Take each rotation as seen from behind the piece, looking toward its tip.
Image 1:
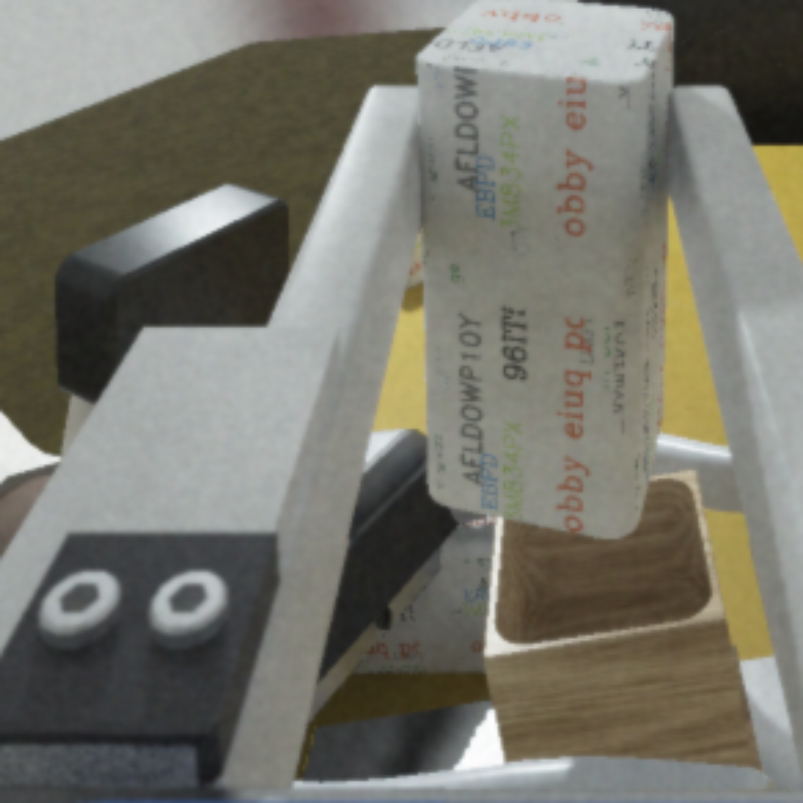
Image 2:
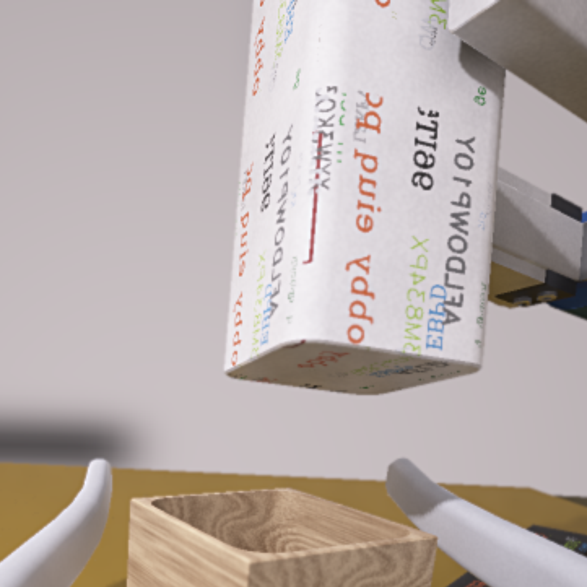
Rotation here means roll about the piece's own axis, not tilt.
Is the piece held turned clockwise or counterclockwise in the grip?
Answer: clockwise

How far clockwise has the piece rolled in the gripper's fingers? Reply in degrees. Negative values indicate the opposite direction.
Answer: 15
